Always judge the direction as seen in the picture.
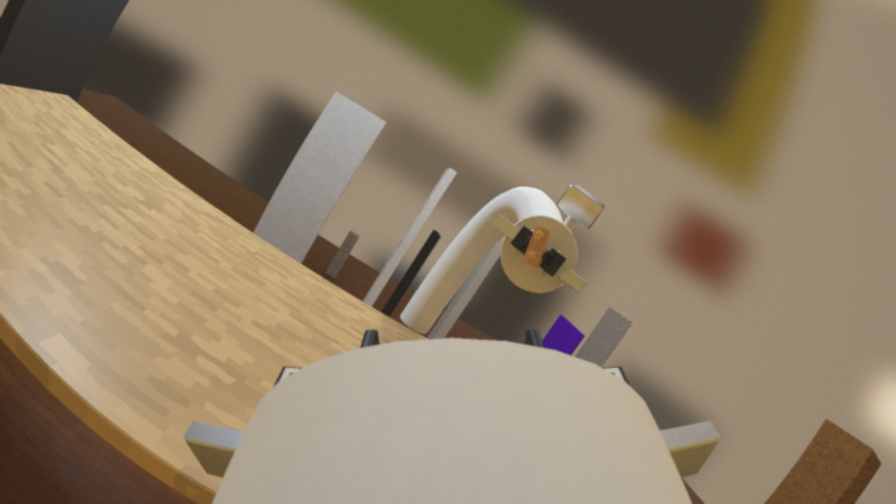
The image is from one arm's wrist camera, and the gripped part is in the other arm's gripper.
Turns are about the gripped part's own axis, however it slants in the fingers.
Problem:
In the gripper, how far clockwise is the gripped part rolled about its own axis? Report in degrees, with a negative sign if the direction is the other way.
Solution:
-17
